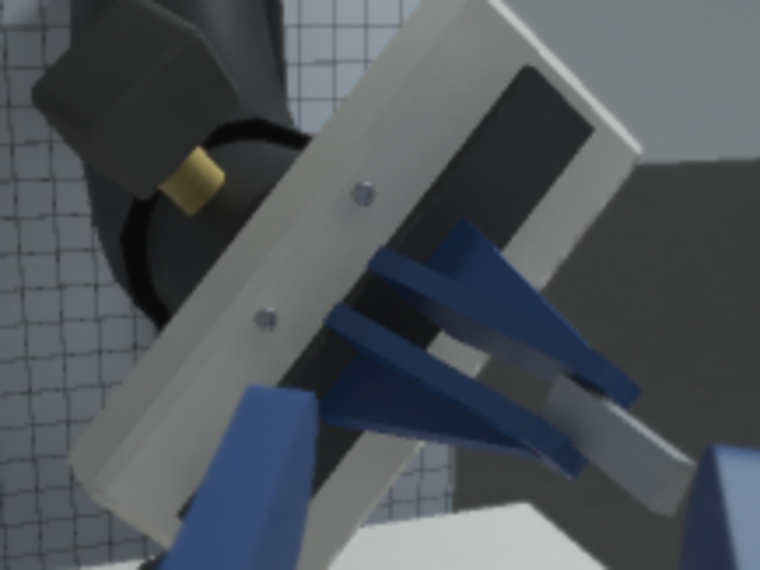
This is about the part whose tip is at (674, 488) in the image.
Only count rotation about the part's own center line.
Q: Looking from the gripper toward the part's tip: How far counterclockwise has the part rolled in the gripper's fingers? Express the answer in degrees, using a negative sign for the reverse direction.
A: -19

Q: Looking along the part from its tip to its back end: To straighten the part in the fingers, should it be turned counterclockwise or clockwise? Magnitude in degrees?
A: clockwise, 19°

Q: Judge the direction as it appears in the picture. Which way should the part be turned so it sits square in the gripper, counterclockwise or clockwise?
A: clockwise

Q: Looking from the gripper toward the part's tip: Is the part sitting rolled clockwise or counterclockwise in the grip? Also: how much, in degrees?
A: clockwise, 19°

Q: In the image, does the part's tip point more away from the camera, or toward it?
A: toward
